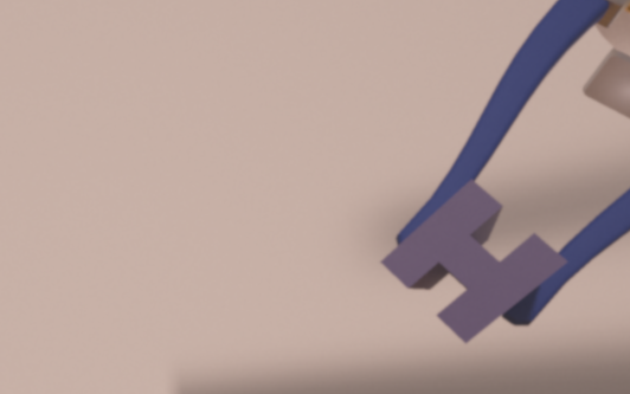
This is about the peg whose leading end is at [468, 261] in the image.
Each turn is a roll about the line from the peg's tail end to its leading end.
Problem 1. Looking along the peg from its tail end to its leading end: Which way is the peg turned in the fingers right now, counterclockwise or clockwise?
Counterclockwise
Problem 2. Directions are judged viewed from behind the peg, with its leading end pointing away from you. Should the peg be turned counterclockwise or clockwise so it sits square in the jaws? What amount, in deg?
9.1° clockwise
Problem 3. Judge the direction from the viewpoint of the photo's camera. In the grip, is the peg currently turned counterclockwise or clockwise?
Clockwise
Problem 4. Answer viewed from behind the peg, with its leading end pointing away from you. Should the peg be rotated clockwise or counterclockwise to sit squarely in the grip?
Clockwise
